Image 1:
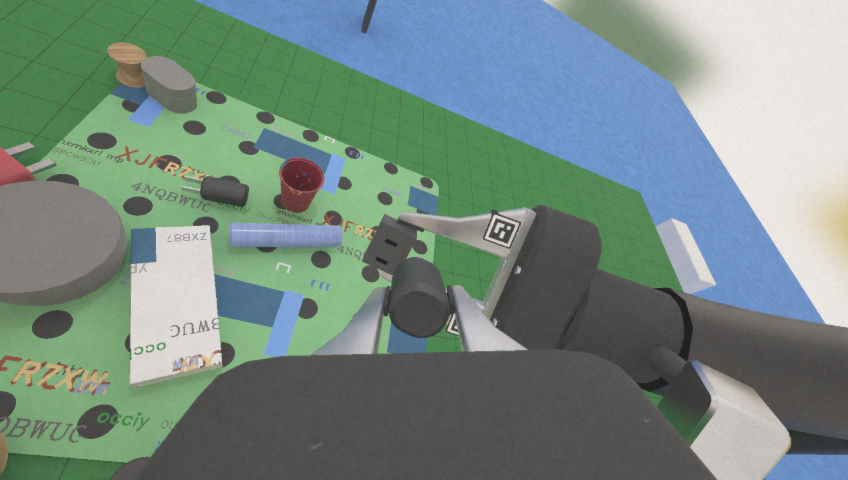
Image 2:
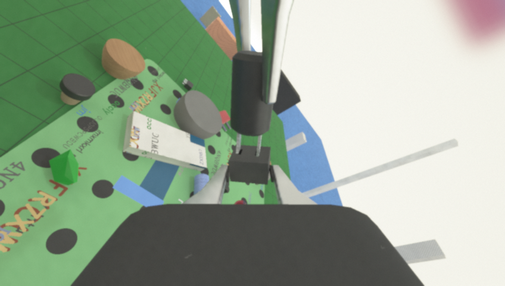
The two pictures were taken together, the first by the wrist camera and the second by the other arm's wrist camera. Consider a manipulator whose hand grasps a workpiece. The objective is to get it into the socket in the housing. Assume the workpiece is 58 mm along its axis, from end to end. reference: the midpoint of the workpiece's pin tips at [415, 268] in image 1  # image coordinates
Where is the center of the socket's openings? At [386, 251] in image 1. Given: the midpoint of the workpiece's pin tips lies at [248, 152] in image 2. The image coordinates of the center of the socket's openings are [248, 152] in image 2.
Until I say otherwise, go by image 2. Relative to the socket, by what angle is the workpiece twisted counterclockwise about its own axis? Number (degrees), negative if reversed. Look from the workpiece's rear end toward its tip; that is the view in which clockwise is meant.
0
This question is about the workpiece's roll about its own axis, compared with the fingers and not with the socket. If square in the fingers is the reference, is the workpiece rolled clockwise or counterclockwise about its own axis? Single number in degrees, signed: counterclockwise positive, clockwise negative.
-28
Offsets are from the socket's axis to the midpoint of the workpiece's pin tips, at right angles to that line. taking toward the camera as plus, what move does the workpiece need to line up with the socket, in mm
-18.0 mm
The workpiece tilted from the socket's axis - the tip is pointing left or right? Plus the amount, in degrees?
5° left
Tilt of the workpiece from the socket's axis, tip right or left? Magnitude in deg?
5° left
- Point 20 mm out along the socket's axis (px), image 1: [383, 265]
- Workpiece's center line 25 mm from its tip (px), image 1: [417, 284]
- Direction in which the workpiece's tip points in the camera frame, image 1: [-0.05, -0.23, 0.97]
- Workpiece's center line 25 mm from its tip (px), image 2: [251, 115]
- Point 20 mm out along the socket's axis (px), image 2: [247, 127]
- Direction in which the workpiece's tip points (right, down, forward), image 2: [-0.08, 0.87, 0.48]
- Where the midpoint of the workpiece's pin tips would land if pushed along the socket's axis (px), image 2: [248, 167]
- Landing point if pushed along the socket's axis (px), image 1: [415, 260]
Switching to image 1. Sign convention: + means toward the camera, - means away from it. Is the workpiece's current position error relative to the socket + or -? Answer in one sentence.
The error is -.
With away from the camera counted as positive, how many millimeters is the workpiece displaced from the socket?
3.9 mm
